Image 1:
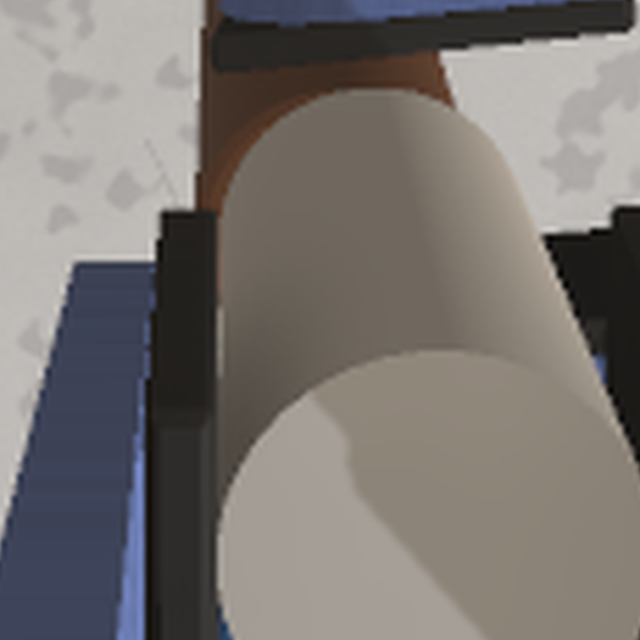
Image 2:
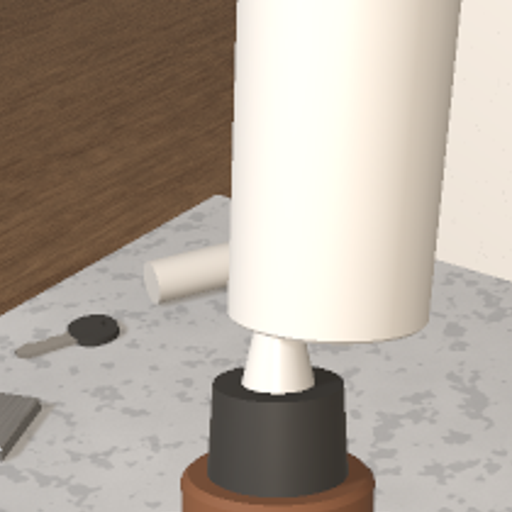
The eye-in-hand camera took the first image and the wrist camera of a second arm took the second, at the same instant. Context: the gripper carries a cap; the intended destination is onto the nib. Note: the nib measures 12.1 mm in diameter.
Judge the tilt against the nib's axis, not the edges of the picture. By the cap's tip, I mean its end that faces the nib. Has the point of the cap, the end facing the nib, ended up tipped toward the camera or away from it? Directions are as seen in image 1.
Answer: Away from it

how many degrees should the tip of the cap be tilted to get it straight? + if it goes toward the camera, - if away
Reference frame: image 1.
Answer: +2°

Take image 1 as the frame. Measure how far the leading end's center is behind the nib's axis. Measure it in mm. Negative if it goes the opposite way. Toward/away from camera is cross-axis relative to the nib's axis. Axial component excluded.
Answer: -3.7
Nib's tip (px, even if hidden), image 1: (350, 307)
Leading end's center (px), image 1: (373, 237)
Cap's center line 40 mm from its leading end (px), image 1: (423, 495)
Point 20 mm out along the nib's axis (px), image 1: (367, 443)
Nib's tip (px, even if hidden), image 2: (278, 319)
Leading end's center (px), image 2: (327, 317)
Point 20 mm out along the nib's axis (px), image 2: (280, 53)
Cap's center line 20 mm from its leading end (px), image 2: (345, 46)
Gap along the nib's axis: 0.5 mm
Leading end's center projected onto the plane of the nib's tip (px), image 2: (327, 323)
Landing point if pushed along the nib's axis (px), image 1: (372, 235)

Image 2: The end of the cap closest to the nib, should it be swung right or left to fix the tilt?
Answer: It should be swung right.
